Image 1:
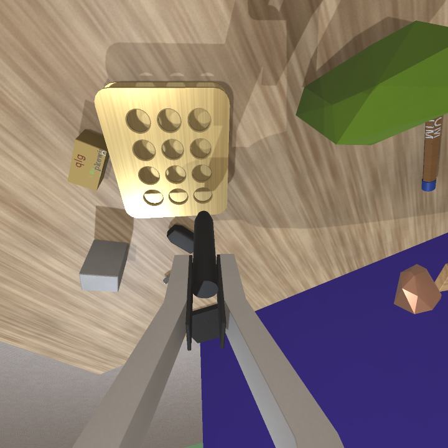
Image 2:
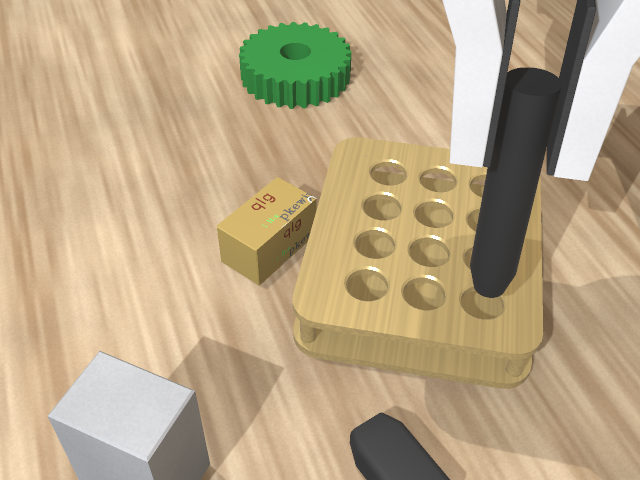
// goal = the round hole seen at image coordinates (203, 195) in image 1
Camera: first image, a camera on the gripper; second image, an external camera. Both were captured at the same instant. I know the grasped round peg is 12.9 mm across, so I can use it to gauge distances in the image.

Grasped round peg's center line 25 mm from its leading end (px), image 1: (204, 237)
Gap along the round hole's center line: 15 mm
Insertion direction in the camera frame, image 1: [-0.11, -0.63, 0.77]
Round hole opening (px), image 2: (482, 300)
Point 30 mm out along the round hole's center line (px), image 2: (500, 232)
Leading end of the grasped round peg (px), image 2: (489, 286)
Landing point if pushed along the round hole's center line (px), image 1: (202, 203)
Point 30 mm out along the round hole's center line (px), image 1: (204, 221)
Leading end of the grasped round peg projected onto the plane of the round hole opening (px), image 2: (480, 319)
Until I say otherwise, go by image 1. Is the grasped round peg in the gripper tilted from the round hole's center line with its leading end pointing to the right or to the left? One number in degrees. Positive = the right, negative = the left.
1
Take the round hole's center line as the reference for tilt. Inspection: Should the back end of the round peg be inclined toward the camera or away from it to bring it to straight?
The back end should be inclined 5° away from the camera.
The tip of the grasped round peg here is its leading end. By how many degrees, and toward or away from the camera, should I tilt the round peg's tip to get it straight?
5 degrees, toward the camera.
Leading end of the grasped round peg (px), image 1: (203, 216)
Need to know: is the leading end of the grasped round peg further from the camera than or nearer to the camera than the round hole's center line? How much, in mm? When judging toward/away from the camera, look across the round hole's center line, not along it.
7 mm further
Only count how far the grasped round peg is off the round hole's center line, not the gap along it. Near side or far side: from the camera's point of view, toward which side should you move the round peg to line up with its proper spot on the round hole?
Near side
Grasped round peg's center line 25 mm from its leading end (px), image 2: (503, 219)
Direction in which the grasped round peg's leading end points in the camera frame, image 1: [-0.08, -0.56, 0.82]
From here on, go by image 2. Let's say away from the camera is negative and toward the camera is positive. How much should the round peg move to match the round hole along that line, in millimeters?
-7 mm
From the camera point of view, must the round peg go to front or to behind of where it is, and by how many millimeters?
To behind, 7 mm
